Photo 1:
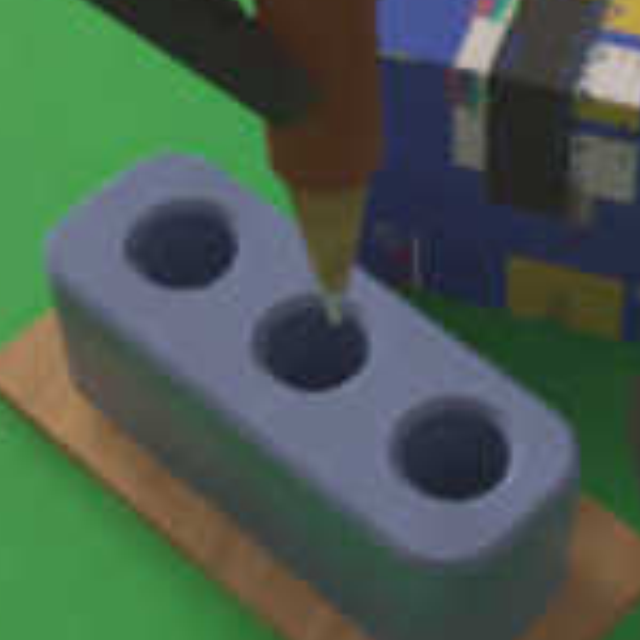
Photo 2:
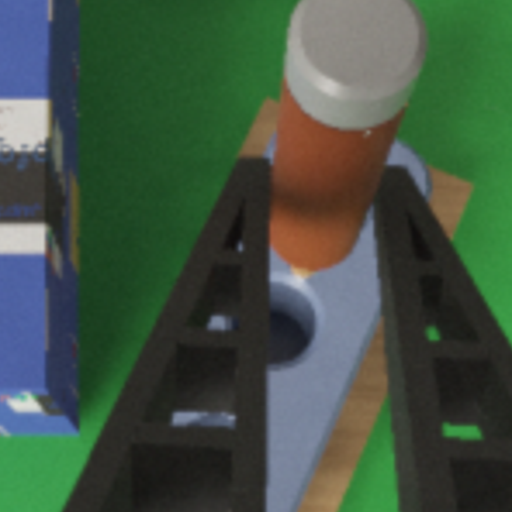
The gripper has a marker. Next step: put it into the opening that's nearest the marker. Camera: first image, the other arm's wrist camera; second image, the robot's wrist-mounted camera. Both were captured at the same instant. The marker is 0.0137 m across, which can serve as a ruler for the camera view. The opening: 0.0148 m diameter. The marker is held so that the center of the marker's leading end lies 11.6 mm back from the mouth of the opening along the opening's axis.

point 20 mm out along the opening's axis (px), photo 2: (279, 295)
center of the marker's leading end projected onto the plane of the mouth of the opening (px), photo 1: (339, 374)
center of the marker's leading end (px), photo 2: (300, 277)
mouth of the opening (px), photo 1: (315, 342)
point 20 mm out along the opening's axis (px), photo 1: (307, 246)
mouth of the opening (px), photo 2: (274, 320)
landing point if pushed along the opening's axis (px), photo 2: (296, 292)
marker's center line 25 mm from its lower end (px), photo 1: (327, 190)
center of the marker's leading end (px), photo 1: (336, 319)

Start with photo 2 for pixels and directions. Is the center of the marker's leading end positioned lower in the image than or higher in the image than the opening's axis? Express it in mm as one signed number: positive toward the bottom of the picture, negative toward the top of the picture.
-5.1

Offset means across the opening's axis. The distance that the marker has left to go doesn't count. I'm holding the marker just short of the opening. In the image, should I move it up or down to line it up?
down
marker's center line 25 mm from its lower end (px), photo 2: (310, 237)

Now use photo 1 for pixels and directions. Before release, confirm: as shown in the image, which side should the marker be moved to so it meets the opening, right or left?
Left
